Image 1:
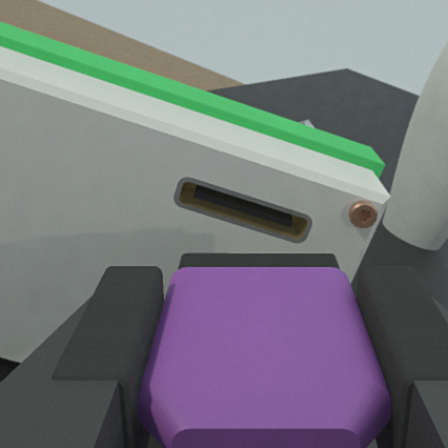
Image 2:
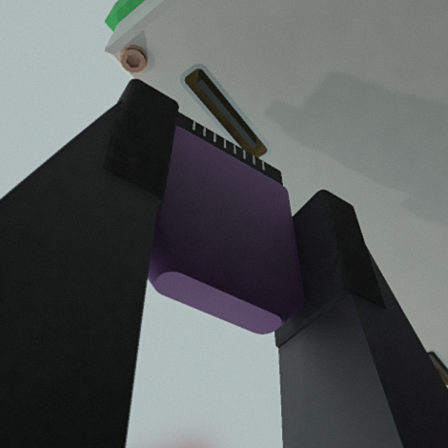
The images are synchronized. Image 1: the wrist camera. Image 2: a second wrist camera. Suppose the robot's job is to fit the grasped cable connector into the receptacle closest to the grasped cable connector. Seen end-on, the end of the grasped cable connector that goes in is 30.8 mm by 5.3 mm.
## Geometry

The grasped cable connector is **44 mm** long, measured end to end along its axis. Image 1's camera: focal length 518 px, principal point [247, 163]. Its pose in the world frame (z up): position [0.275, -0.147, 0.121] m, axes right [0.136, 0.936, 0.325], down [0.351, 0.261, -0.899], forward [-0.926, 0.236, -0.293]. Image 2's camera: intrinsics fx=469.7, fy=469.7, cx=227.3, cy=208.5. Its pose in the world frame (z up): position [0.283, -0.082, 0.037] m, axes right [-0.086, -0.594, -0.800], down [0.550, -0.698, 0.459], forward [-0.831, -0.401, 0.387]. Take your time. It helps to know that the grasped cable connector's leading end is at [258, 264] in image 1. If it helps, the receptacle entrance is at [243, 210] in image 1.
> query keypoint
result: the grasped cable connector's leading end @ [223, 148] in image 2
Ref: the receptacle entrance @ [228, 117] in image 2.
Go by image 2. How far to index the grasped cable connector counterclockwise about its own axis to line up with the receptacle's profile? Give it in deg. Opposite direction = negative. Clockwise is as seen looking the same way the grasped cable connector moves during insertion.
-19.0
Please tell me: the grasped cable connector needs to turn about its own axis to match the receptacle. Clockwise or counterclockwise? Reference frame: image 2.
clockwise
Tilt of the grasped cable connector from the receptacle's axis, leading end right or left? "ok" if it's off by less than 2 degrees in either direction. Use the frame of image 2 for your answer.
ok
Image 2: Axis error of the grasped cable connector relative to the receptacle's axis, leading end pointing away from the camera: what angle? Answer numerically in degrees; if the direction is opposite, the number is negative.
-0.3
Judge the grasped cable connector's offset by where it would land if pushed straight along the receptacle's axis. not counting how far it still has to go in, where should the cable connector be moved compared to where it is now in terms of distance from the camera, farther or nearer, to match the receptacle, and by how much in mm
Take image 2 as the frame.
farther, 3.7 mm
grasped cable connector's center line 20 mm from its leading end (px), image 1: [260, 324]
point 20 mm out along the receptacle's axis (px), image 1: [242, 250]
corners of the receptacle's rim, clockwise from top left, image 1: [184, 180], [309, 220], [300, 240], [177, 201]
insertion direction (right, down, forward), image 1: [0.00, -0.31, 0.95]
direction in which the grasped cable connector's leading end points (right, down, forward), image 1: [0.00, -0.30, 0.95]
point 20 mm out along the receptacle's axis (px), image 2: [228, 159]
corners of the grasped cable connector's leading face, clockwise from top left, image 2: [169, 105], [283, 172], [269, 186], [157, 123]
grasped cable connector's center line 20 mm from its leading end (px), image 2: [222, 205]
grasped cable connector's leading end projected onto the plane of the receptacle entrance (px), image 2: [223, 104]
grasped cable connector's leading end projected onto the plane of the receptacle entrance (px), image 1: [256, 220]
